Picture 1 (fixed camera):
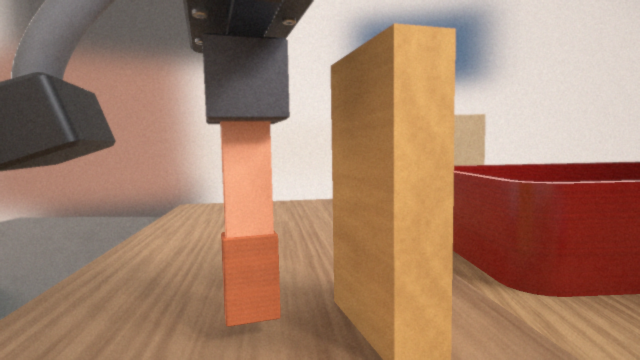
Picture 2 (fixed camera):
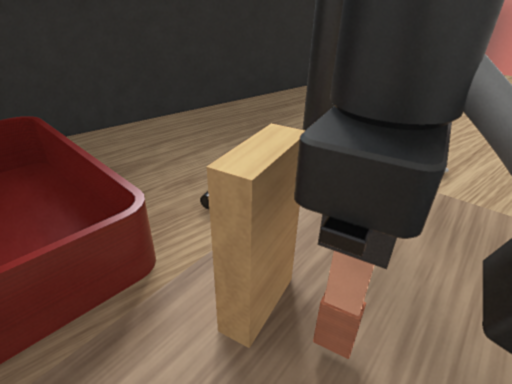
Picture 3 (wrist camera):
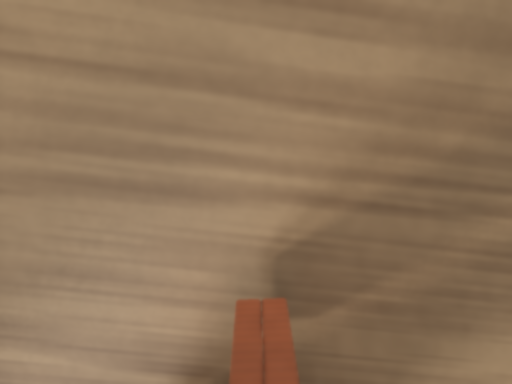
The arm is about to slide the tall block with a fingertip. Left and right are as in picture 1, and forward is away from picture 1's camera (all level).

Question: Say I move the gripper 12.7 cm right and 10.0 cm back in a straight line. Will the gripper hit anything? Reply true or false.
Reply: true
